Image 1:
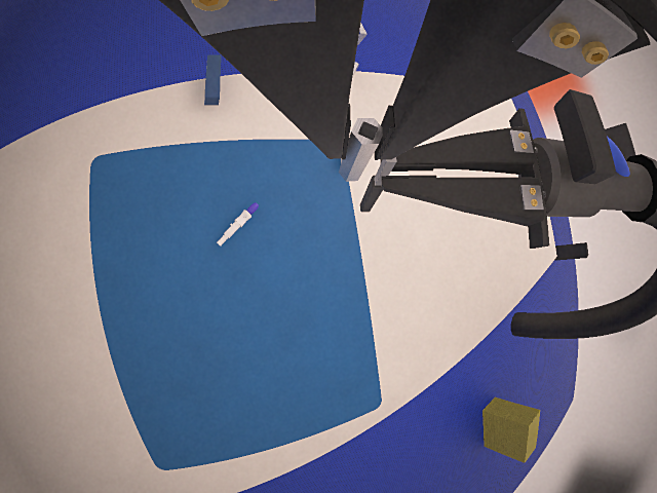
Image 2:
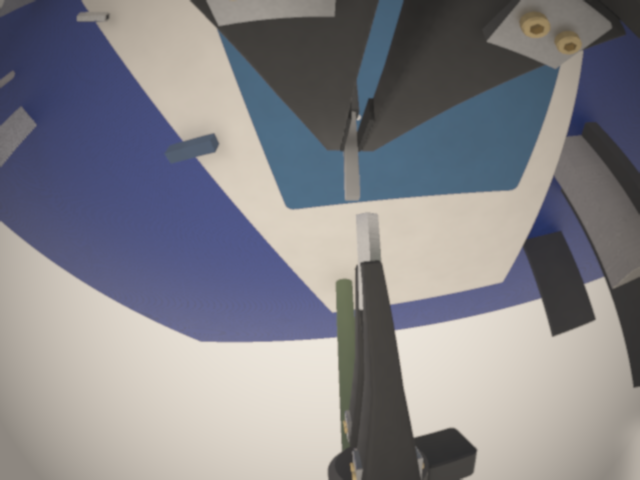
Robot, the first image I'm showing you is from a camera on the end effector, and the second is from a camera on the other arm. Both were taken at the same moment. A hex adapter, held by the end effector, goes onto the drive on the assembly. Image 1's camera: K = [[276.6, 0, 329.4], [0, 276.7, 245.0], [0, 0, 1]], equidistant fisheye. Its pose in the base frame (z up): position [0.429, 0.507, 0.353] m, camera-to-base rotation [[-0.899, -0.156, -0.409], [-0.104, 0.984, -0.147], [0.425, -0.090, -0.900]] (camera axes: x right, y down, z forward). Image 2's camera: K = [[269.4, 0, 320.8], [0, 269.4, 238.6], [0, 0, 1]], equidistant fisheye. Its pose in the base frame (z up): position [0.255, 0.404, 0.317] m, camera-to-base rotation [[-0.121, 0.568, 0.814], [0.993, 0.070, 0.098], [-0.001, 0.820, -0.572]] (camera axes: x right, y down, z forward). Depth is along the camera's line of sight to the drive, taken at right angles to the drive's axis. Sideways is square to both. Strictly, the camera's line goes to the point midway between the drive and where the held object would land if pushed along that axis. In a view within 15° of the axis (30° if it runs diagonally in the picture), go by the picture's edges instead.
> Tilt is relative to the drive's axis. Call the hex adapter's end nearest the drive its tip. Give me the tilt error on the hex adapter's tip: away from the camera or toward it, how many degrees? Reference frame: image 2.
Away from the camera, 4°

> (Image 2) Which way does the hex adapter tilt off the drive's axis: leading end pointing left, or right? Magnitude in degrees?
left, 2 degrees

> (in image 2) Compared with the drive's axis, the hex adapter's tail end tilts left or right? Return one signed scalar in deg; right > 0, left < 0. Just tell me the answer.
2

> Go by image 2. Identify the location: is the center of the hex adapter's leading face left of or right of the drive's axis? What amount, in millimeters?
right, 7 mm

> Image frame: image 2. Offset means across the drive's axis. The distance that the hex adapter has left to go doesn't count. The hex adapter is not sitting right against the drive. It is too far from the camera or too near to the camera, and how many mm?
Too far from the camera, by 26 mm.

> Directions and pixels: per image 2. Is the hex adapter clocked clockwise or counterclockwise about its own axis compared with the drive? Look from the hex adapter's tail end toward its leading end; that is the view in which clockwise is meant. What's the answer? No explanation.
clockwise

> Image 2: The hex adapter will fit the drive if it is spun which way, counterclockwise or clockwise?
counterclockwise
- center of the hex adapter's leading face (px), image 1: (350, 171)
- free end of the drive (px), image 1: (391, 157)
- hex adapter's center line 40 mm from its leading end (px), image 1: (363, 140)
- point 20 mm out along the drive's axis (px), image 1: (398, 142)
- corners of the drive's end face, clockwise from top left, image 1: (385, 152), (395, 152), (396, 162), (386, 161)
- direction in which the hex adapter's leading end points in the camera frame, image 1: [-0.07, 0.08, 0.99]
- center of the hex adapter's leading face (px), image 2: (366, 216)
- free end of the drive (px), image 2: (352, 198)
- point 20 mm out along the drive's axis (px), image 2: (353, 241)
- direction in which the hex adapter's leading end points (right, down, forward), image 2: [-0.02, -0.97, 0.24]
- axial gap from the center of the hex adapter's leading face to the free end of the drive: 2 mm
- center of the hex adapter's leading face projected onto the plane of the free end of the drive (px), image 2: (366, 212)
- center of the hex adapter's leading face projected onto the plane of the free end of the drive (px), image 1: (350, 172)

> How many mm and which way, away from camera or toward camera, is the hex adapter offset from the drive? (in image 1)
19 mm toward the camera.

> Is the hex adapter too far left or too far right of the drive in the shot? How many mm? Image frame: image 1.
Left, 19 mm

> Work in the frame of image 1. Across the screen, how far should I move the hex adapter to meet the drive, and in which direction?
19 mm to the right
